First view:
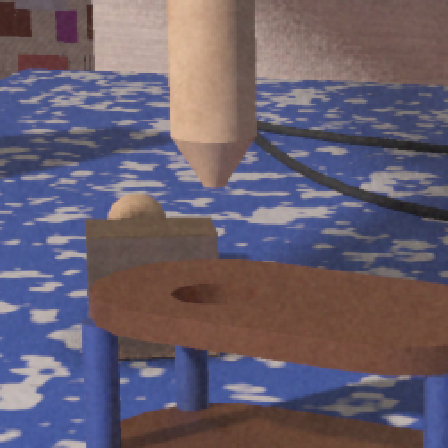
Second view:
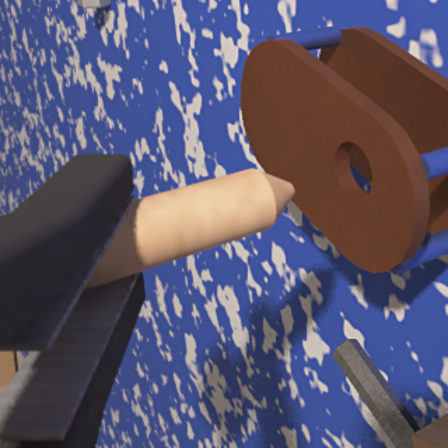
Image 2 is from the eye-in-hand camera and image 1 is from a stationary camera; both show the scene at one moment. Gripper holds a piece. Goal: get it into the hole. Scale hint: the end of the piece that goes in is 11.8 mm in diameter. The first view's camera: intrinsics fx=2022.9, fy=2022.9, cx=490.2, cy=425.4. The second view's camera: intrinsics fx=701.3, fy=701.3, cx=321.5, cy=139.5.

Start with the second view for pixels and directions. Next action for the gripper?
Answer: It's lined up and straight, so push it straight in.
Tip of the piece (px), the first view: (214, 186)
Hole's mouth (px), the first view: (215, 293)
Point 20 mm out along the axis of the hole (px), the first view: (212, 152)
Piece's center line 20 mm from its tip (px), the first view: (211, 40)
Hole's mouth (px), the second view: (352, 170)
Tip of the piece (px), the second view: (290, 189)
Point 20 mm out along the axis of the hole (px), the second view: (270, 195)
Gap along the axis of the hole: 15 mm
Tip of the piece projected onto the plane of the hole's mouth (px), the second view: (352, 171)
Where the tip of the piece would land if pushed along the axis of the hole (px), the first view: (216, 293)
